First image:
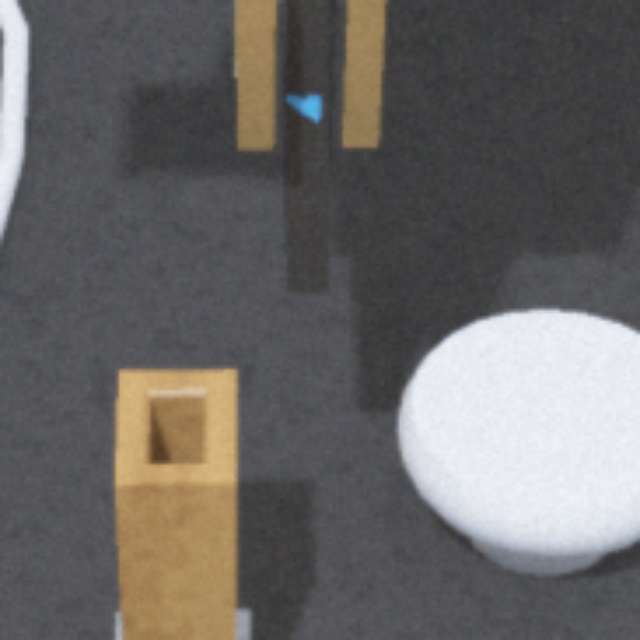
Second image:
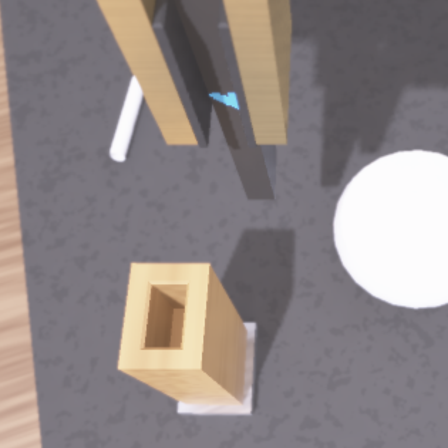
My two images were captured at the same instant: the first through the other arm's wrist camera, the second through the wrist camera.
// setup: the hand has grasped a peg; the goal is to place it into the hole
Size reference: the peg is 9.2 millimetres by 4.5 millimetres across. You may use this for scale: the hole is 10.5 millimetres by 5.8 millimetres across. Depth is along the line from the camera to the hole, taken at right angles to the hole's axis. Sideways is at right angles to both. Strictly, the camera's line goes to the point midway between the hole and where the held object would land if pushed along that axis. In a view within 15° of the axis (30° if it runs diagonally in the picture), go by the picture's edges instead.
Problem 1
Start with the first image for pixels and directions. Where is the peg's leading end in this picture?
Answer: [306, 265]

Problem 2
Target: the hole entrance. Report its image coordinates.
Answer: [176, 426]

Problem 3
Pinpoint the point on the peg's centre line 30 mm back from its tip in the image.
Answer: [306, 50]

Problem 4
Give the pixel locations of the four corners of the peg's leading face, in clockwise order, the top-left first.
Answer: [285, 238], [325, 237], [327, 293], [287, 294]

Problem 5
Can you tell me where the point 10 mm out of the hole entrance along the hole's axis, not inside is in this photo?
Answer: [175, 357]

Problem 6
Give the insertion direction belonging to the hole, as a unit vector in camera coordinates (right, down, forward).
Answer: [0.05, 0.68, 0.73]

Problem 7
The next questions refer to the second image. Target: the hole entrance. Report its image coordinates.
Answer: [165, 314]

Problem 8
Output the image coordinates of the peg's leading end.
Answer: [262, 175]

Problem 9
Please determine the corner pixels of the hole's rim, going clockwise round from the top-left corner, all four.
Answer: [150, 283], [186, 283], [180, 347], [143, 346]

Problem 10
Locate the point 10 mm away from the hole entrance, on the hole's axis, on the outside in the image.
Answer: [144, 294]

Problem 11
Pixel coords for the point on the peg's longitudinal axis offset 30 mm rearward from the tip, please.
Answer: [225, 47]

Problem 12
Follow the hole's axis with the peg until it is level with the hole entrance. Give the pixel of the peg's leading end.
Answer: [263, 179]

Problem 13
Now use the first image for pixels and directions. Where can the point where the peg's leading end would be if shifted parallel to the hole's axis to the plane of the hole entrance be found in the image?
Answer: [306, 274]

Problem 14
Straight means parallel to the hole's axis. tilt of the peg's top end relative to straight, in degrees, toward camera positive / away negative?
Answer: +2°

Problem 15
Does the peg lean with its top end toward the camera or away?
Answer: toward

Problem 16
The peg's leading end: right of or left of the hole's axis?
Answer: Right

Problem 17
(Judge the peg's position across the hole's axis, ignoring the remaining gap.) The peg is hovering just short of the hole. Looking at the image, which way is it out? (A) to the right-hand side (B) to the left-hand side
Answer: A

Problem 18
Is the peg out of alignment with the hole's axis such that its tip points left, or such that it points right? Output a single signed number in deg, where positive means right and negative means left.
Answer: 1

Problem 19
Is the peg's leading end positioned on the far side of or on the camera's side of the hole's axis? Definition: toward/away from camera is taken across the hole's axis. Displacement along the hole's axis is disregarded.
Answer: Far side

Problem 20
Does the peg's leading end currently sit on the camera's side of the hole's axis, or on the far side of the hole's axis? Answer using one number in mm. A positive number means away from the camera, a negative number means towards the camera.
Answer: 24.6
